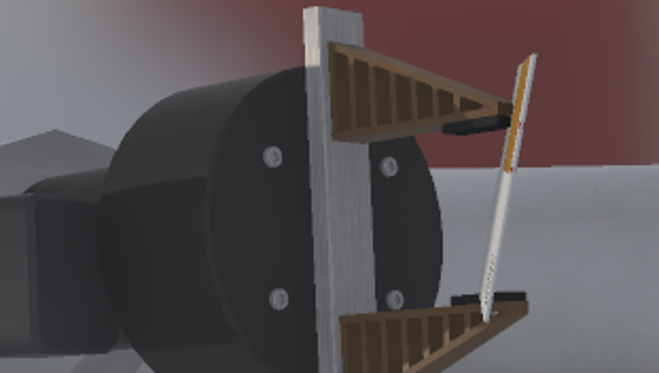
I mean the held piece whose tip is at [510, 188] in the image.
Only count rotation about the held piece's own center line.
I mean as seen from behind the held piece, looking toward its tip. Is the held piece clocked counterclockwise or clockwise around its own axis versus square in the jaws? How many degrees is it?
Counterclockwise, 13°
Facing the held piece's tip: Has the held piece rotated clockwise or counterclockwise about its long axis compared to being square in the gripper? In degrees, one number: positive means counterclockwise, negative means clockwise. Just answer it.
-13
